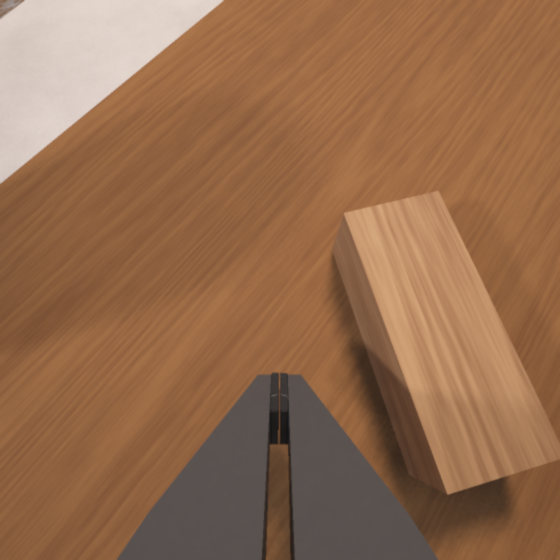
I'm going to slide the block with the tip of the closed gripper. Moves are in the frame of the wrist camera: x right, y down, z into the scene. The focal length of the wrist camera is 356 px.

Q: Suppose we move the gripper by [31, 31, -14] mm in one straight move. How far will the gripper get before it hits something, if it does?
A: All the way
